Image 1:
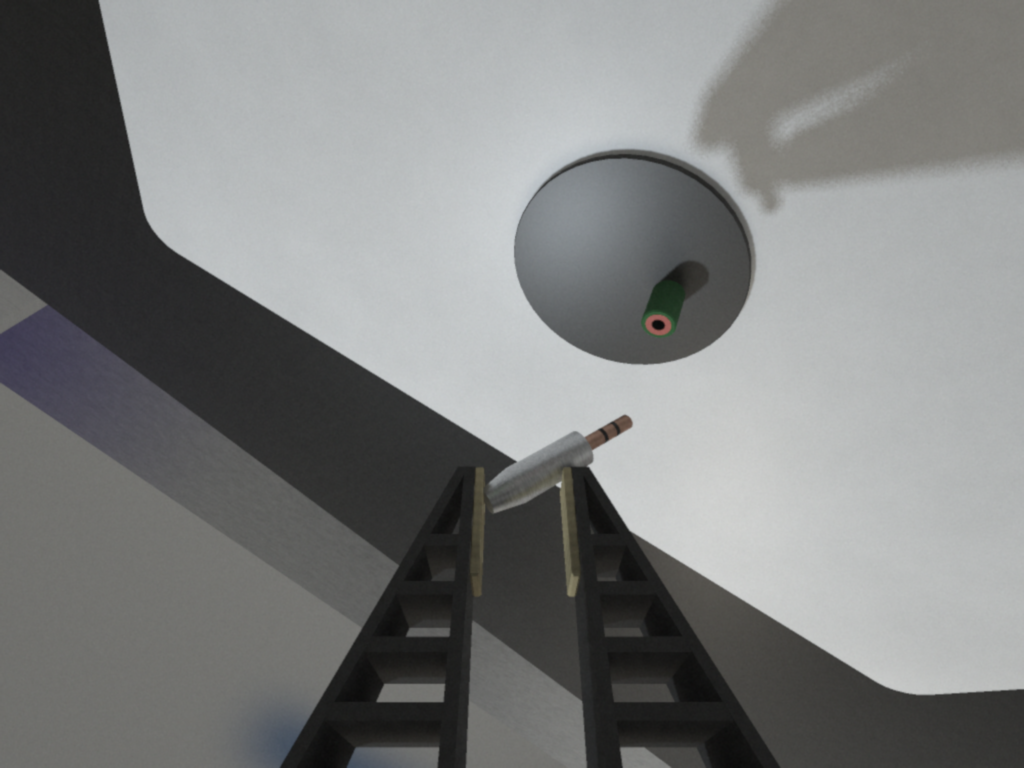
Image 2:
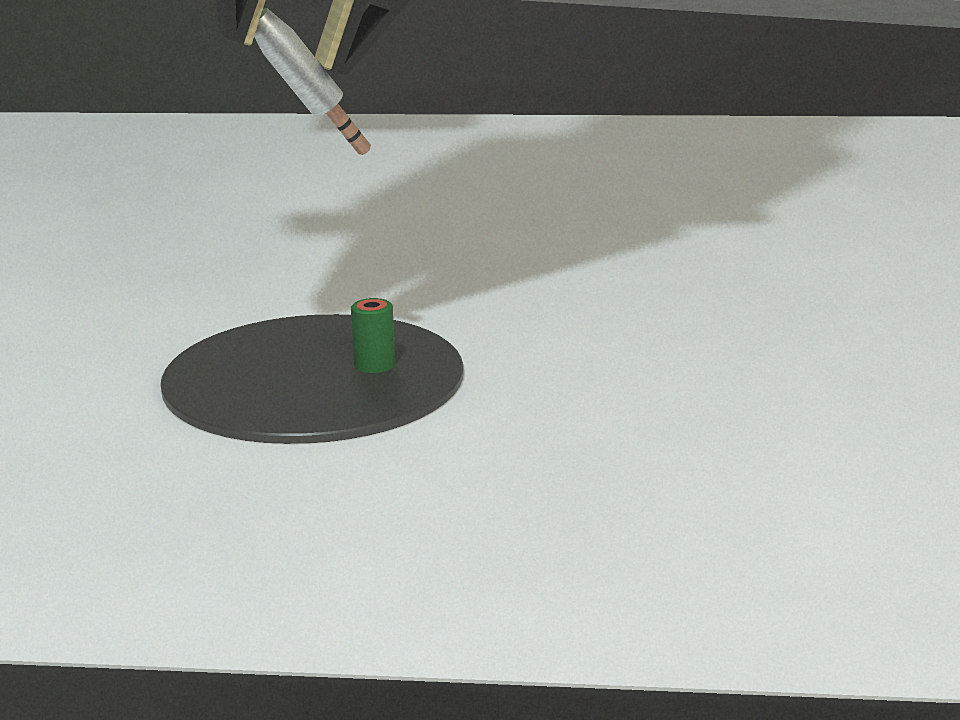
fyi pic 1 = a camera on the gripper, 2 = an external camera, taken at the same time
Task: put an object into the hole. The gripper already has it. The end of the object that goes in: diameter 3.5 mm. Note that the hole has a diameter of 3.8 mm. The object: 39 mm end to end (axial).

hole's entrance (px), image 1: [658, 324]
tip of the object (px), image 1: [629, 420]
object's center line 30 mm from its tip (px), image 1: [522, 481]
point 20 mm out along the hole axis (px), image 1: [642, 372]
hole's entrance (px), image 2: [371, 304]
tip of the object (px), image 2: [365, 150]
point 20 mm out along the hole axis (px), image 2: [367, 222]
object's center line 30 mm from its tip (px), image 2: [283, 47]
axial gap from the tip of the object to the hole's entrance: 37 mm
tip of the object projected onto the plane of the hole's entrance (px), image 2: [373, 304]
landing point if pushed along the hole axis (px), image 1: [660, 325]

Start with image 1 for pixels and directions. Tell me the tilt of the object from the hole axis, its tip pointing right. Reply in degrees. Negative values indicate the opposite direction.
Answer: 34

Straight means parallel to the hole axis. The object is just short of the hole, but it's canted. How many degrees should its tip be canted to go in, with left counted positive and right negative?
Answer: +34°

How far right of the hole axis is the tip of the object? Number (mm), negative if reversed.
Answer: 1

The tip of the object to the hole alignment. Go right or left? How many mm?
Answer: left, 1 mm

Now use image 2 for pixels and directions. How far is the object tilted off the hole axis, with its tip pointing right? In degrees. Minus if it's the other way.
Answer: 33

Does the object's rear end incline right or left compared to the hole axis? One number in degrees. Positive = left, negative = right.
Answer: 33

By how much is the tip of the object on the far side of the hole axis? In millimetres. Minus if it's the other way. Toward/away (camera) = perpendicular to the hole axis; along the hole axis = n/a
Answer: 0
